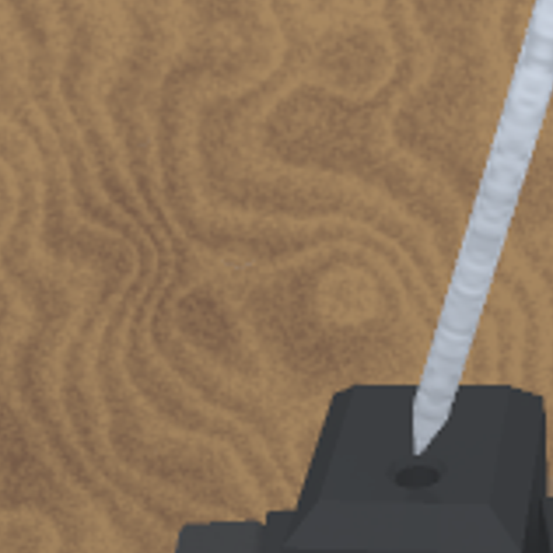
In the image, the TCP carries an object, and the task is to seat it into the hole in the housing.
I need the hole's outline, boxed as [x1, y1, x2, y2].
[394, 458, 438, 483]
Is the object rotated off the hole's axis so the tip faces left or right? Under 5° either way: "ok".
left
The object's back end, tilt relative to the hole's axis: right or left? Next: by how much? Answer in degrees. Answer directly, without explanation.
right, 17°
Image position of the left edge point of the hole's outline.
[394, 472]
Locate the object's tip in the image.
[417, 453]
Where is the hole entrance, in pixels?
[416, 470]
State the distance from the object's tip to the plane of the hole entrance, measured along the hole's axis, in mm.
1.5 mm
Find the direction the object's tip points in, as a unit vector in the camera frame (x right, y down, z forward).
[-0.23, 0.77, 0.60]
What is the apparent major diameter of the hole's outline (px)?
45 px
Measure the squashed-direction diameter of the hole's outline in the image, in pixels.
24 px
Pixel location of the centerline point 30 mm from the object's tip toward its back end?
[529, 93]
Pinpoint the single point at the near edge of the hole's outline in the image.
[417, 483]
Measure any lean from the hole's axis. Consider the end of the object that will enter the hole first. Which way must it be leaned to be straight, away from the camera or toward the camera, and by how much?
Toward the camera, 8°
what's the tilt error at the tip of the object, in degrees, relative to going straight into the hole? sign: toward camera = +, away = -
-8°
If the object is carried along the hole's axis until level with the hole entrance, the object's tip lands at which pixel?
[418, 470]
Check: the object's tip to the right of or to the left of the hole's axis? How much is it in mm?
right, 0.2 mm
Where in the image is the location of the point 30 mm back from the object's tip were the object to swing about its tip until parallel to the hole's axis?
[386, 58]
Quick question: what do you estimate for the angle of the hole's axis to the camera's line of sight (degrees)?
57°
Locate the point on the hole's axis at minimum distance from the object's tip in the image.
[415, 453]
